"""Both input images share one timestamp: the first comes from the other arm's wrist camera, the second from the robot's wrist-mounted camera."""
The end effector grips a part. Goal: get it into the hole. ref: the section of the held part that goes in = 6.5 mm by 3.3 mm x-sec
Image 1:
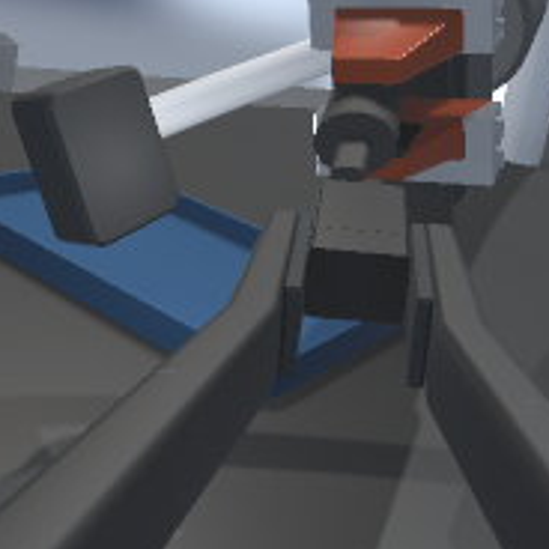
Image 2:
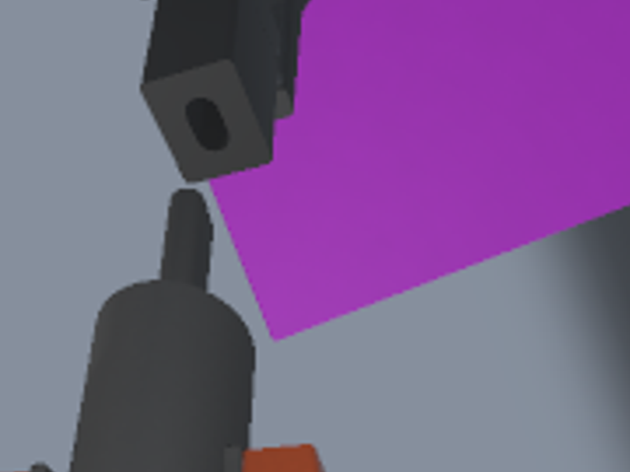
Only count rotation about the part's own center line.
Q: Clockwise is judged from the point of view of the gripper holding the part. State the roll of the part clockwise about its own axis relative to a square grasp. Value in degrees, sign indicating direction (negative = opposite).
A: -0.1

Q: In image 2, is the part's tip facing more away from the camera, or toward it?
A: Away

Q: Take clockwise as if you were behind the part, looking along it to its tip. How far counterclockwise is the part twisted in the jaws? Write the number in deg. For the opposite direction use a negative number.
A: +0.1
